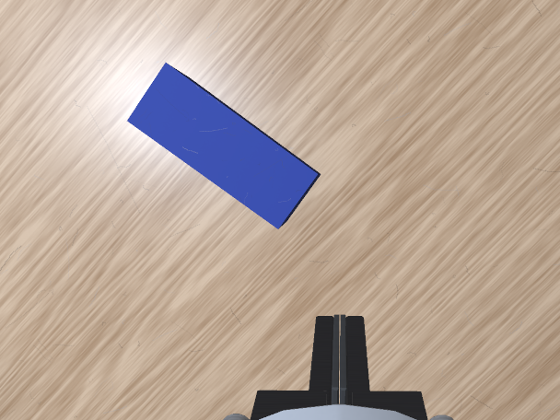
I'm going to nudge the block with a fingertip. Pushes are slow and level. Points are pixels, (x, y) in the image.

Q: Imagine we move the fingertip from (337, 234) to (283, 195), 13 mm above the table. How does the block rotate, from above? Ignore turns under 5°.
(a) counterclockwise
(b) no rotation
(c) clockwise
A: b
